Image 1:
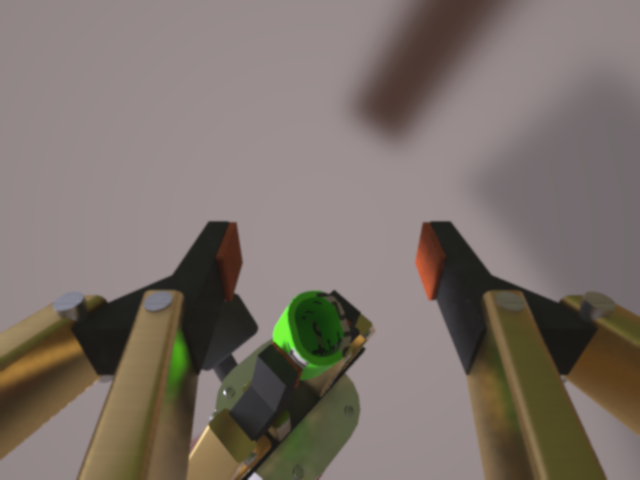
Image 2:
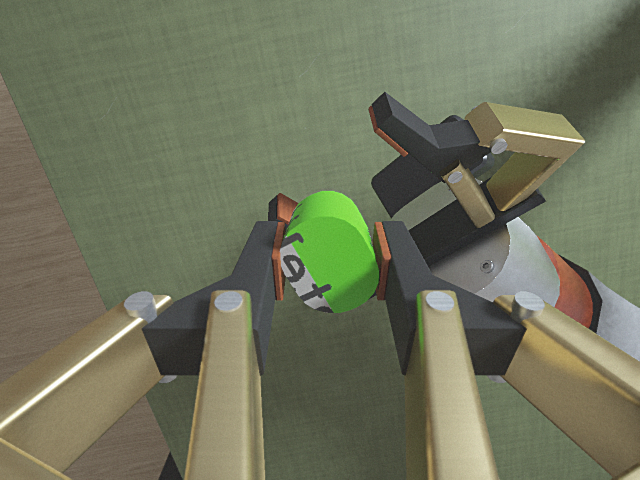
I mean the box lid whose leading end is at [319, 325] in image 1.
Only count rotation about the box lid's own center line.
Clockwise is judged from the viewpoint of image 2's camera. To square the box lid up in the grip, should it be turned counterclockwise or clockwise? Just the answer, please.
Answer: clockwise

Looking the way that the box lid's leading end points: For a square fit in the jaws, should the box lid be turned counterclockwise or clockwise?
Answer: clockwise
